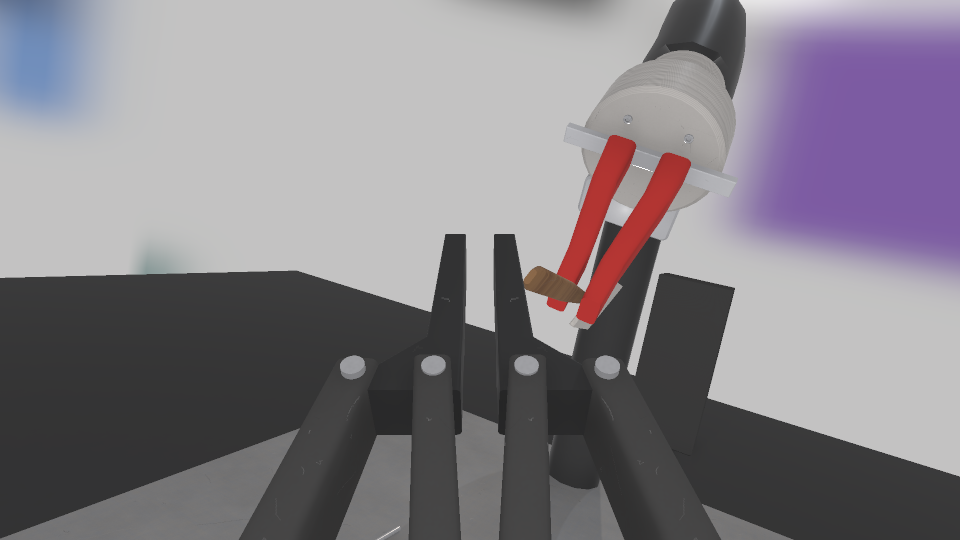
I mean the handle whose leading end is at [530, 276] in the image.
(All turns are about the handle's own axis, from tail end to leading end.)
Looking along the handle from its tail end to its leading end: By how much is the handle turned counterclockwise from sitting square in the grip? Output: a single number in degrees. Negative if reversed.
16
